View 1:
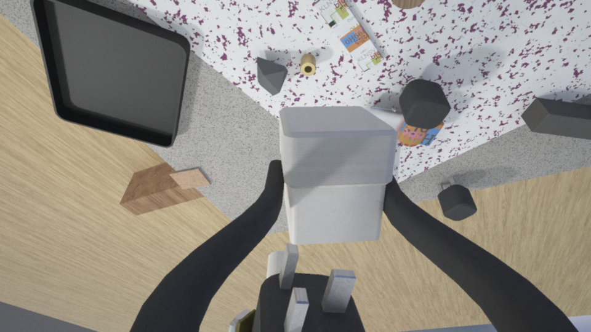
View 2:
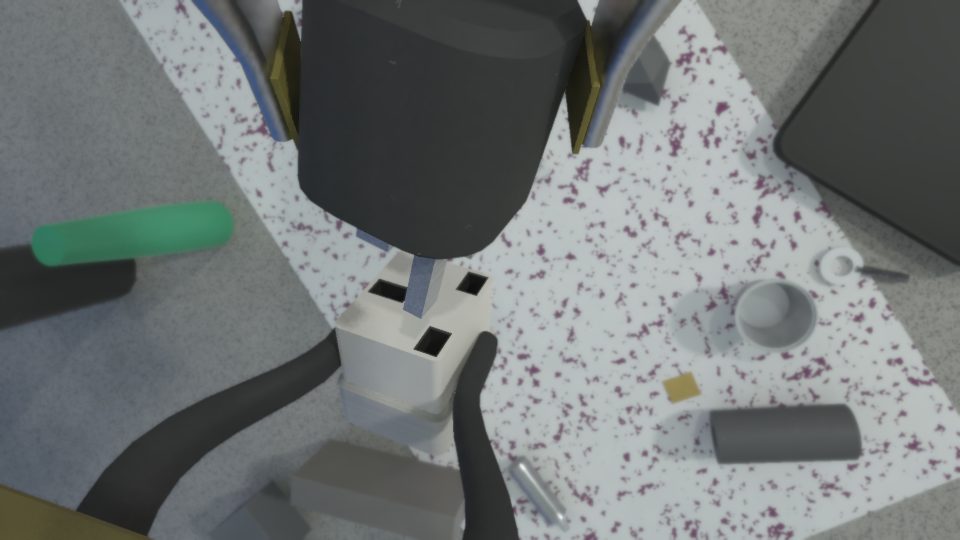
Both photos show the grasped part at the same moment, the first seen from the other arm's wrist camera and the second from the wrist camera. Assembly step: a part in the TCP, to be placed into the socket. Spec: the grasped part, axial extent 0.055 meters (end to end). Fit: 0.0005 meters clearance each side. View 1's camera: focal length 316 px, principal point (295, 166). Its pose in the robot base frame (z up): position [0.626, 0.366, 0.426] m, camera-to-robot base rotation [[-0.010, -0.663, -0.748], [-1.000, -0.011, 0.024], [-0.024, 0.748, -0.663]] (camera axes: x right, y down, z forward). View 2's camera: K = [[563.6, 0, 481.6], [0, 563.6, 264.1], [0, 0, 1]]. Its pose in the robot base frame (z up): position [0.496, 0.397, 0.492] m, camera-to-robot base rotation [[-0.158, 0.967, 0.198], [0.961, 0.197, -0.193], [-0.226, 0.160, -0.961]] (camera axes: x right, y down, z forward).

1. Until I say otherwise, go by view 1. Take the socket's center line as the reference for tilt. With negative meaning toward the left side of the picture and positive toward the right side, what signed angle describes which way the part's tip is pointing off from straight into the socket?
+11°
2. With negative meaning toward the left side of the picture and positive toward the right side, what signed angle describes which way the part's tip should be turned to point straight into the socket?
-11°
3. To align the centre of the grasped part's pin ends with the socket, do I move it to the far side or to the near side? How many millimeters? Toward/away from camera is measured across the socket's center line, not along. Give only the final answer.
far side, 7.0 mm
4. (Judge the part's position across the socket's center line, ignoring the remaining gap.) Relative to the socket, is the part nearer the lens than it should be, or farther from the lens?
Nearer
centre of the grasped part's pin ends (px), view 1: (323, 271)
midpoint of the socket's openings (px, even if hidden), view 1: (326, 214)
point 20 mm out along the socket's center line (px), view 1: (324, 262)
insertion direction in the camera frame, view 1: [0.00, -0.93, -0.36]
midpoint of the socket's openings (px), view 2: (417, 299)
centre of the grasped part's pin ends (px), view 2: (406, 256)
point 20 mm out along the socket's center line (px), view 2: (415, 230)
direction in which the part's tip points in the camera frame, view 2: [-0.23, 0.74, 0.63]
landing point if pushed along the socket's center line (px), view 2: (410, 318)
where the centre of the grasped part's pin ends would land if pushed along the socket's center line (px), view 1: (325, 225)
